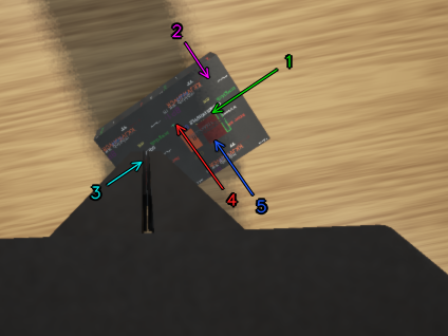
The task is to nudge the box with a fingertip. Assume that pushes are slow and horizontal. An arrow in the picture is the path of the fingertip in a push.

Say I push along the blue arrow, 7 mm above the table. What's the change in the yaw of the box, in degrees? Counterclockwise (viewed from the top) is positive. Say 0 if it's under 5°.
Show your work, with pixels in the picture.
The push goes from (252, 194) to (215, 141).
In the picture, it goes mostly up.
The center of mass is at (181, 134).
The push's line passes right of the center of mass.
Pushing up, right of the center of mass, turns it counterclockwise.
Answer: 13
